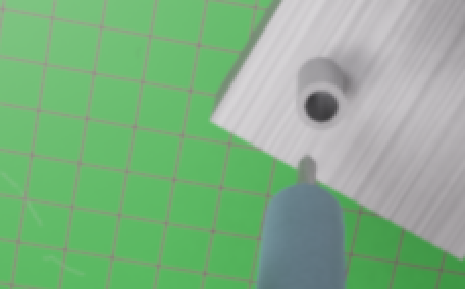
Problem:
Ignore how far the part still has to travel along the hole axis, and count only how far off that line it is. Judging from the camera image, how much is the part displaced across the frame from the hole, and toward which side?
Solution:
2.4 mm toward the left
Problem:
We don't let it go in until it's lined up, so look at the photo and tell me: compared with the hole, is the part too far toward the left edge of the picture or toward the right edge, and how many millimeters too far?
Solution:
Toward the left edge, 2.4 mm
